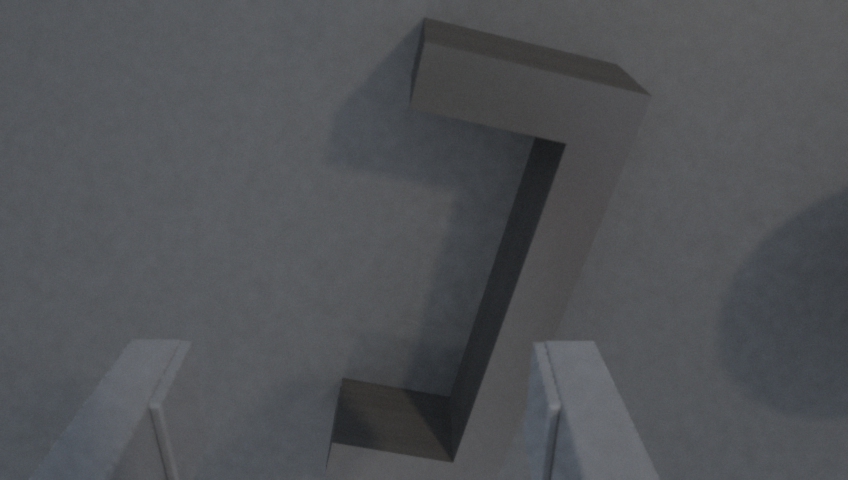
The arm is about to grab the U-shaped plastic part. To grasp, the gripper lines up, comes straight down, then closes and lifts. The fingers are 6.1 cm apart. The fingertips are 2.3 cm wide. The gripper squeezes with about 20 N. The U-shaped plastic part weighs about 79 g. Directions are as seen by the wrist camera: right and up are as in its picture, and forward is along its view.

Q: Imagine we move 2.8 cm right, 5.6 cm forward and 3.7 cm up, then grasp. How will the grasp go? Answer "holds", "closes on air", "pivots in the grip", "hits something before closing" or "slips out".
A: holds

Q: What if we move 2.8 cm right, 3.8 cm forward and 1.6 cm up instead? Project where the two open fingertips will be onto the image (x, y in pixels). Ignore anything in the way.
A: [369, 290] and [617, 291]

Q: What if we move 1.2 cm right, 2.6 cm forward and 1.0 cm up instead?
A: [292, 317] and [560, 318]
